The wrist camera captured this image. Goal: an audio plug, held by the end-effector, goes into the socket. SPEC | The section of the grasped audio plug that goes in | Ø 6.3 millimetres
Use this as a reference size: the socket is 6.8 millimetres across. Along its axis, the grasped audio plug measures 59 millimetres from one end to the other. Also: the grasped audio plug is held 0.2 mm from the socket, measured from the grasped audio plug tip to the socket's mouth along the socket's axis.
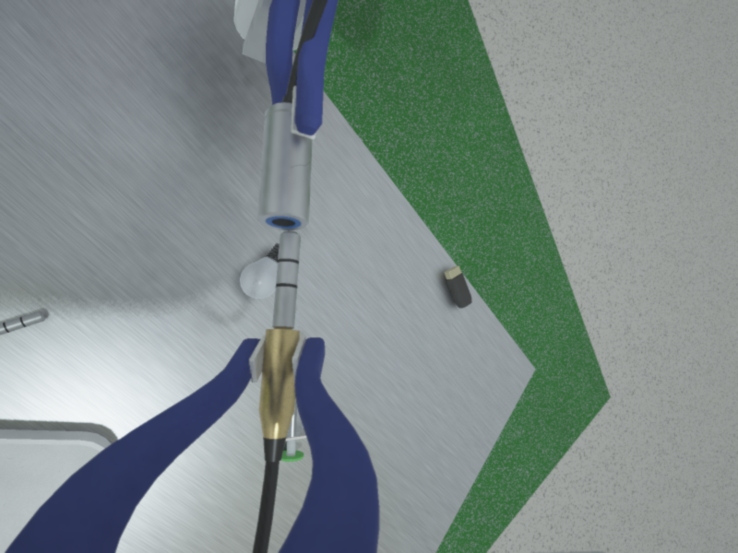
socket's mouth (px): (283, 222)
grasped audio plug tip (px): (290, 232)
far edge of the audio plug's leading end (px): (290, 235)
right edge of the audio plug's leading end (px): (297, 233)
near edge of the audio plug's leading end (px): (290, 230)
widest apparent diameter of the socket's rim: 24 px
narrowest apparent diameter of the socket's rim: 8 px
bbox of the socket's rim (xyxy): [271, 218, 295, 226]
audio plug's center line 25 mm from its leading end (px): (284, 313)
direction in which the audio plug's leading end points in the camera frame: [0.03, -0.98, 0.22]
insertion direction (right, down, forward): [0.00, -0.98, 0.22]
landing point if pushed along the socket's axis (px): (290, 232)

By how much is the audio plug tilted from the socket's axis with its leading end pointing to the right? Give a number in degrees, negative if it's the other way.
1.4

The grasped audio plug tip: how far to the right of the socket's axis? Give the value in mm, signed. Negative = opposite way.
2.2

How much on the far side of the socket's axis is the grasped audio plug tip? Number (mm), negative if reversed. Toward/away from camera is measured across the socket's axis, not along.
8.3

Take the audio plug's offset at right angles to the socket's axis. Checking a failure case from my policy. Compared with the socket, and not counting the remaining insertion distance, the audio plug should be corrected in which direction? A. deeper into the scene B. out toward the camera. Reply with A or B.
B
